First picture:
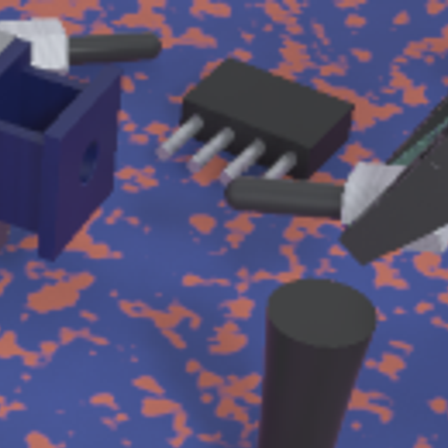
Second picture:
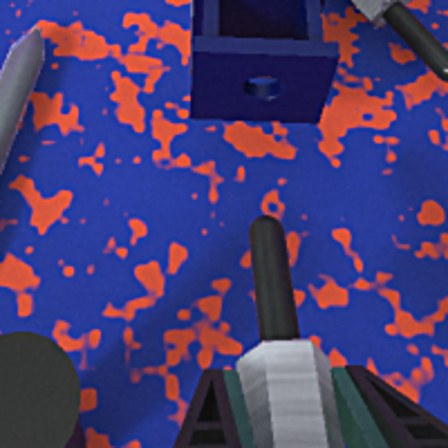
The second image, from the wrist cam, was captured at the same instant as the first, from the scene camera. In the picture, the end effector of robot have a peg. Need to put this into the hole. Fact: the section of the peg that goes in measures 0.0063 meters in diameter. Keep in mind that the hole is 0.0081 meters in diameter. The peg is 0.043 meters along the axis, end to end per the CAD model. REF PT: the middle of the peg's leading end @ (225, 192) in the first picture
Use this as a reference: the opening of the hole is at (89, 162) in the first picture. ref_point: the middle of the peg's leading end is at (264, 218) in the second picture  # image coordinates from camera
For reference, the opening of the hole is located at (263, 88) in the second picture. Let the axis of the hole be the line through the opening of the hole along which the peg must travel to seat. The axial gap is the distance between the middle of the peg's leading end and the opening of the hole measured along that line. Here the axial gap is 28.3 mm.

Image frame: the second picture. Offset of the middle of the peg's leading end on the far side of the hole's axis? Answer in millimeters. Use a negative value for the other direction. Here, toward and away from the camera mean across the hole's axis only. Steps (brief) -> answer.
The second picture: tip at (264, 218), hole at (263, 88)
The first picture: tip at (225, 192), hole at (89, 162)
Let g be the gap along the axis, d the offset away from the second picture's camera, and s the offset to the right in the second picture
s ≈ -0.6 mm
In the second picture it looks 22.4 mm out along the axis: 0.86 g + 0.51 d = 22.4
In the first picture it looks -2.5 mm across the axis (down is positive): 0.76 d - 0.65 s = -2.5
Solving: g = 28.3 mm, d = -3.8 mm
Answer: -3.8
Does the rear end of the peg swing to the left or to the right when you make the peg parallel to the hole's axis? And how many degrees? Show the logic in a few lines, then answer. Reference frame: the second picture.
Tip at (264, 218)
30 mm back along its center line: (287, 398)
If it were straight, that would be at (271, 411)
The difference has a component of 17.0 px to the right
At about 6.81 px/mm, that's 17.0 / 6.81 = 2.5 mm
Its rear end leans asin(2.5 / 30) = 5° that way, so its tip points to the left
Answer: 5° left
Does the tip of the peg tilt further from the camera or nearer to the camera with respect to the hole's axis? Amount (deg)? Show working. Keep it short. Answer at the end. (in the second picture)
If it were straight, the peg would be seen about 68° from end-on
It's seen about 57° from end-on
Its rear end leans 68 - 57 = 11° nearer to the camera, so its tip points further from the camera
Answer: 11° further
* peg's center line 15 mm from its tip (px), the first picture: (302, 199)
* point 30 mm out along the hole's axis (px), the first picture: (233, 209)
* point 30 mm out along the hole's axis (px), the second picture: (268, 236)
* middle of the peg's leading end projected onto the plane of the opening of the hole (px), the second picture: (260, 79)
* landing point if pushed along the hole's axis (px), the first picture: (88, 147)
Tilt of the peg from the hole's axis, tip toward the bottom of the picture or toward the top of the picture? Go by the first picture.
down
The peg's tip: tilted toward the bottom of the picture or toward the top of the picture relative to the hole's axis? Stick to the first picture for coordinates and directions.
down
